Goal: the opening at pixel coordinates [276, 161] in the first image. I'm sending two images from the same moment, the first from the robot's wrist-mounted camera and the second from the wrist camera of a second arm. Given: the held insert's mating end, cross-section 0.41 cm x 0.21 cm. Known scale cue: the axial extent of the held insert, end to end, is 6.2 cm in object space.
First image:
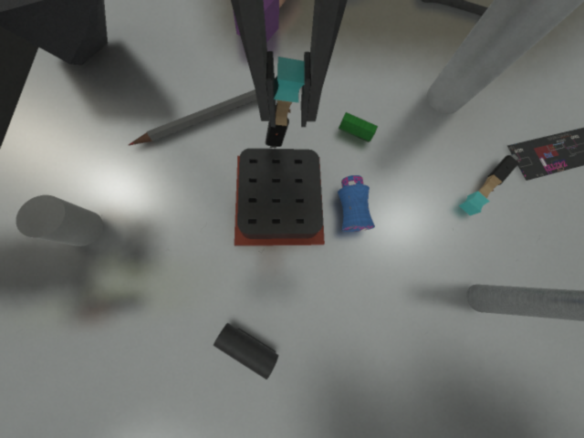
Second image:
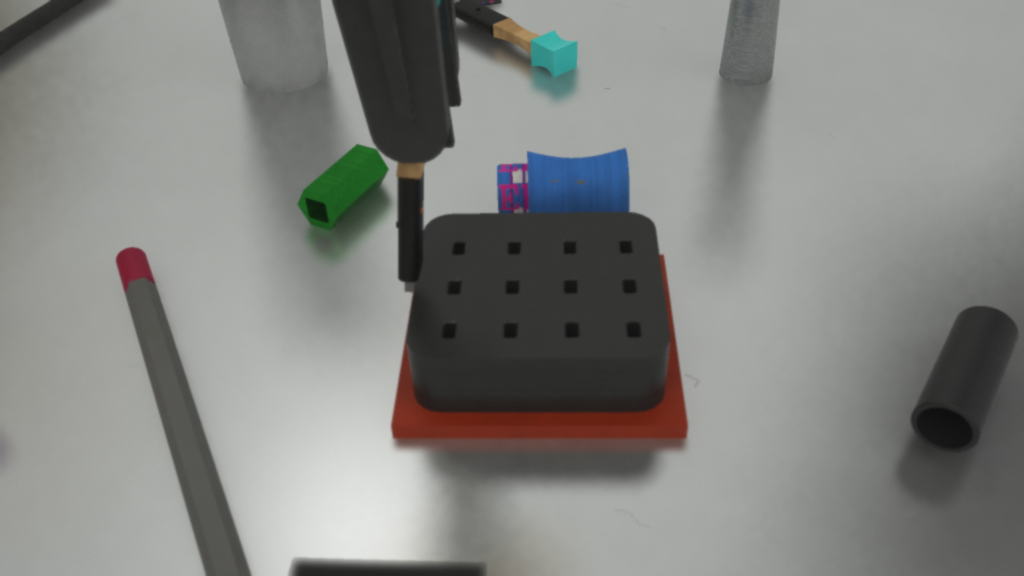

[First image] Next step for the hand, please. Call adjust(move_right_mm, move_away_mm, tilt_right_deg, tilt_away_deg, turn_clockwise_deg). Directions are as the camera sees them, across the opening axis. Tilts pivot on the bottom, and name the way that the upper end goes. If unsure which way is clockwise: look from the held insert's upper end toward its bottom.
adjust(2.1, -9.3, -6, 5, -1)

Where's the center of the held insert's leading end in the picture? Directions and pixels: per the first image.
(272, 146)

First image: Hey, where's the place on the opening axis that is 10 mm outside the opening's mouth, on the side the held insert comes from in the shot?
(276, 152)

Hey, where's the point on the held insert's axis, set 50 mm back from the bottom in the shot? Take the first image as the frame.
(286, 92)

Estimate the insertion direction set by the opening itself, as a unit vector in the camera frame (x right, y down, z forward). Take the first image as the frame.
[-0.08, 0.26, 0.96]

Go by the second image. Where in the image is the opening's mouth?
(454, 286)

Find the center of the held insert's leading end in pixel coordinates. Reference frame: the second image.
(410, 287)

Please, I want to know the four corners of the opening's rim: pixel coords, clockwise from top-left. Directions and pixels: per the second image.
(448, 280), (460, 280), (459, 293), (447, 293)

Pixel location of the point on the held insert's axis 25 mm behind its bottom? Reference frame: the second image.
(411, 185)

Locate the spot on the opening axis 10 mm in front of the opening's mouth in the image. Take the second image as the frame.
(450, 251)

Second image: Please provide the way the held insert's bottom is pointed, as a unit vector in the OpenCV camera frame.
[-0.06, 0.83, 0.56]

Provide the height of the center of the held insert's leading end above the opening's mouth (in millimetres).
2 mm

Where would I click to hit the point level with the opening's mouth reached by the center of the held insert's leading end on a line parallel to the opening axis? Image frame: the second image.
(411, 292)

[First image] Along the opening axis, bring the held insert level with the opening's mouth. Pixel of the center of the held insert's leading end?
(272, 147)
